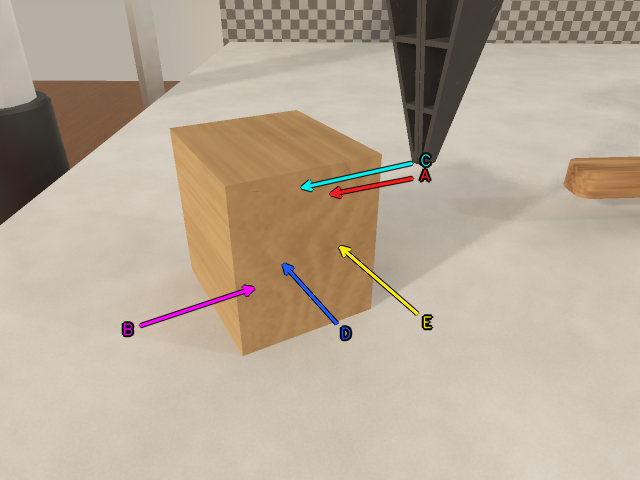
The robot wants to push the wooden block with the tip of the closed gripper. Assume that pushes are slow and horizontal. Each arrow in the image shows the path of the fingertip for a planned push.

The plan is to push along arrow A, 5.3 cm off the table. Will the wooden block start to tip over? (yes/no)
no
